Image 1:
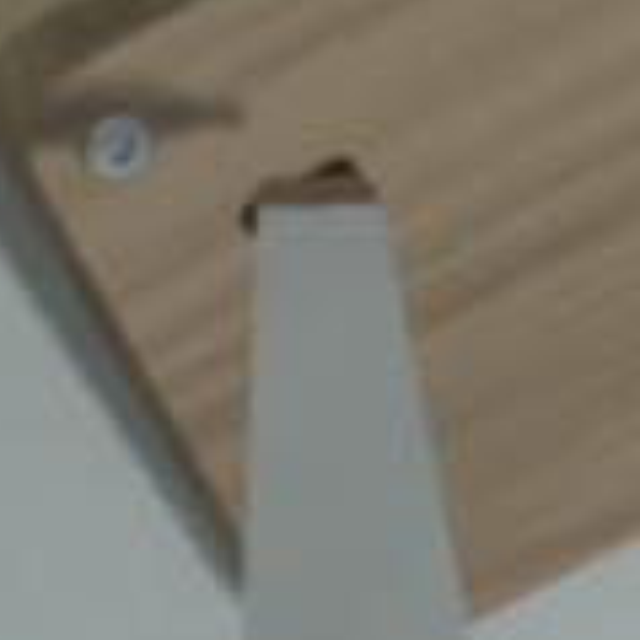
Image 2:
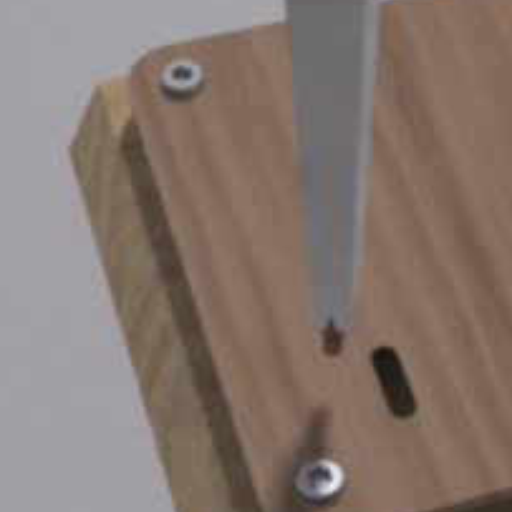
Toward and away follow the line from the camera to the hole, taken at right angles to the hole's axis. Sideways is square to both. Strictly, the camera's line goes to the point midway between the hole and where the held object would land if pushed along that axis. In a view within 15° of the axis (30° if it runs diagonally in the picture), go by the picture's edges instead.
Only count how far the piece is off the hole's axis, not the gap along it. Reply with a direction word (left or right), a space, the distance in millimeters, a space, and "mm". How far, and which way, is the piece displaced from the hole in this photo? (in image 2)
left 4.4 mm

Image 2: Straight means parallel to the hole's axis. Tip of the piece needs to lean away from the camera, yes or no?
No

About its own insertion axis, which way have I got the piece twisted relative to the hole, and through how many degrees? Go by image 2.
Clockwise, through 25 degrees.

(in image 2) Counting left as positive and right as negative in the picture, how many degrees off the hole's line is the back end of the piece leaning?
-3°
